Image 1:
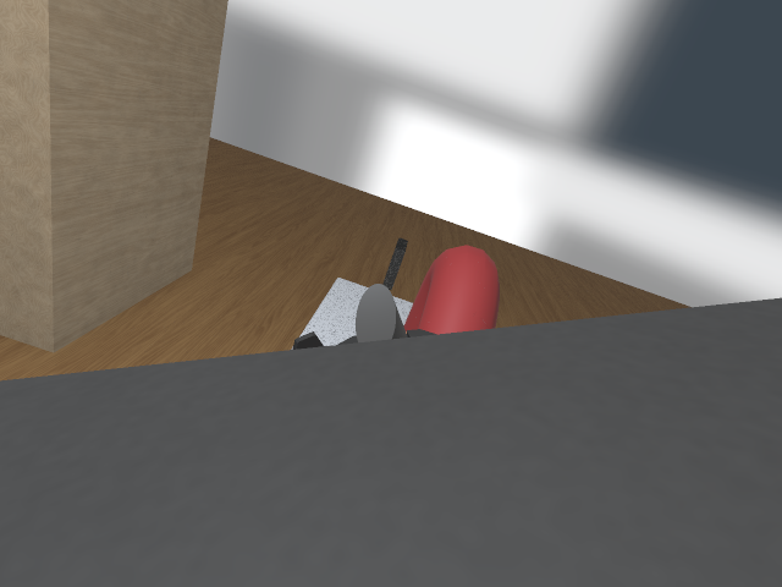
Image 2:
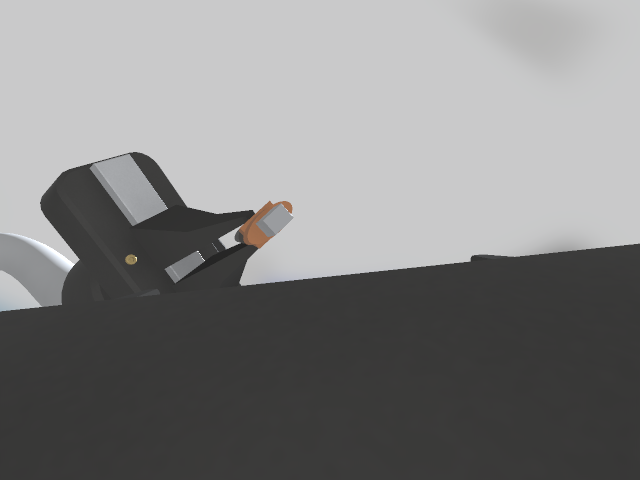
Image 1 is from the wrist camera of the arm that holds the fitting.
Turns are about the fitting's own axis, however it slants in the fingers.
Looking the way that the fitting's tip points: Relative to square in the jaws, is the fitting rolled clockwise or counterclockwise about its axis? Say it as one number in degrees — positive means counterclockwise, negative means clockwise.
-10
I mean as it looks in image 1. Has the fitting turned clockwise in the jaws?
Yes
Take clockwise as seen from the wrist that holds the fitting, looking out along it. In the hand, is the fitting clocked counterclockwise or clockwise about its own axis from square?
Clockwise
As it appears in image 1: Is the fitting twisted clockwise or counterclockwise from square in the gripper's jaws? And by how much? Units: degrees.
10° clockwise
